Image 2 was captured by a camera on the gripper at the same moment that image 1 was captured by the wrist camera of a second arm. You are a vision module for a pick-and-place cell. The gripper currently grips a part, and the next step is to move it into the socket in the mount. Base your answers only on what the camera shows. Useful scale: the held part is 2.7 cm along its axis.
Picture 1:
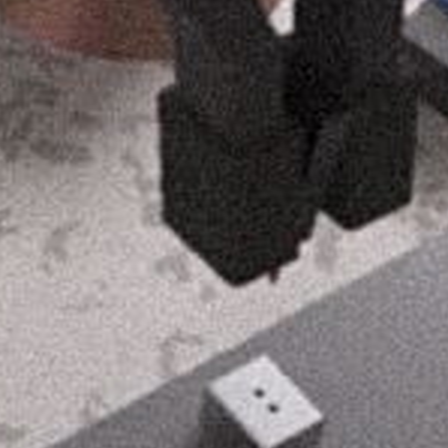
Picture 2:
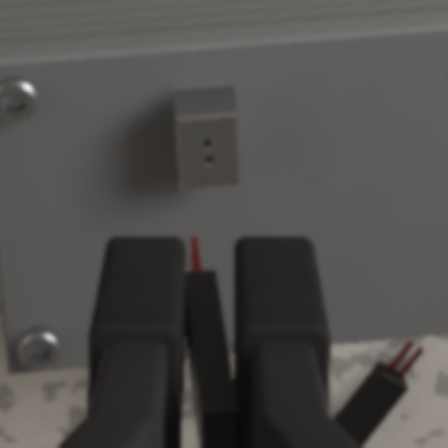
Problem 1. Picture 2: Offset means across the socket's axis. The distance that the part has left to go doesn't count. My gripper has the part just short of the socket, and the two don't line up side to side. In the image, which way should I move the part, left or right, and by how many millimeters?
Right, 3 mm
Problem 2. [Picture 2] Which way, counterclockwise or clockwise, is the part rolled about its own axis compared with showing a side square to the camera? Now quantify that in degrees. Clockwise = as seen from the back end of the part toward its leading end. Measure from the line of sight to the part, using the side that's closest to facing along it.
Unclear from this view: probably between 20° clockwise and 8° counterclockwise. I'd look again from closer, or from another side.
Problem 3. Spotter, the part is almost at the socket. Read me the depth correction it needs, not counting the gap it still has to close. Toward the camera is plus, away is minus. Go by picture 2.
-2 mm
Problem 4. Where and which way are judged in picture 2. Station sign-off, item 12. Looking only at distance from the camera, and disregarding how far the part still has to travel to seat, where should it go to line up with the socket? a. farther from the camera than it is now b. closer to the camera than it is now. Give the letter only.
a
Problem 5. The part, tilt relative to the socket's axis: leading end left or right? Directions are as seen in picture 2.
left
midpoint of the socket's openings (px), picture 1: [266, 400]
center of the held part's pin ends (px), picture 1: [265, 273]
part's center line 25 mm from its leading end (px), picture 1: [316, 108]
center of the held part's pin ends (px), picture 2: [193, 249]
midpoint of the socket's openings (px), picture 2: [208, 152]
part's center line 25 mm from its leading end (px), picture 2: [217, 425]
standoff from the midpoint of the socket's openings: 22 mm
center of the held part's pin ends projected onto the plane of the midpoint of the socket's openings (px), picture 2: [188, 139]
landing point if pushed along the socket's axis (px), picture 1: [235, 396]
